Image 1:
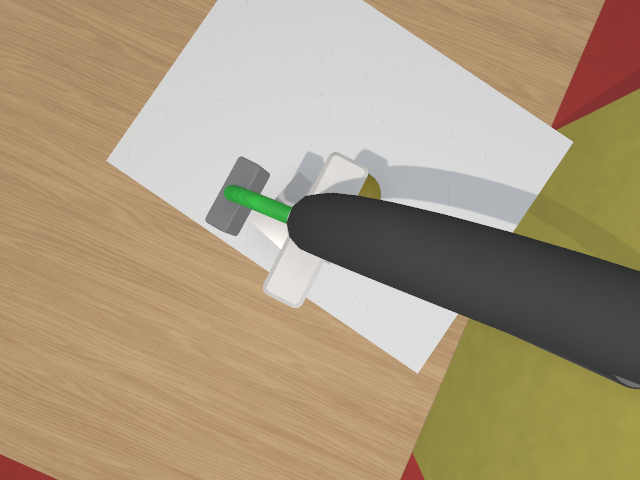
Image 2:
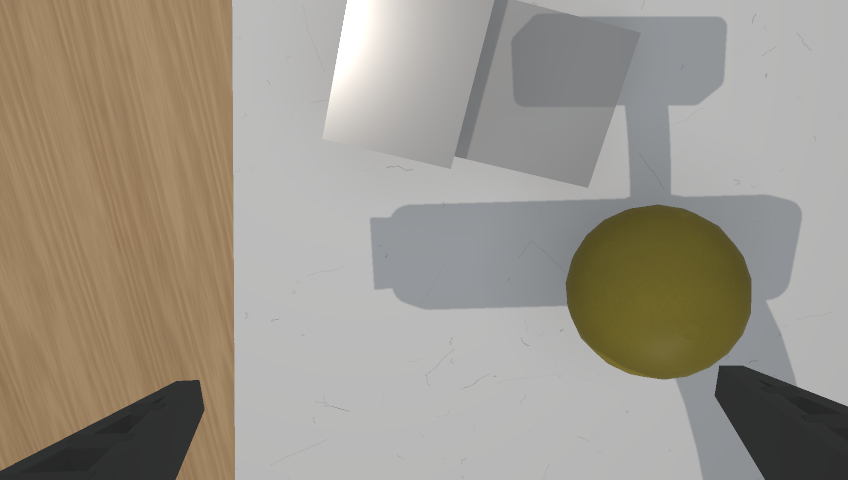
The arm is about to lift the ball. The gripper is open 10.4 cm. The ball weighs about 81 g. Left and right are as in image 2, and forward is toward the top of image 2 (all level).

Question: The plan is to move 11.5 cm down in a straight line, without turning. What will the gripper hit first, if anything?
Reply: The ball
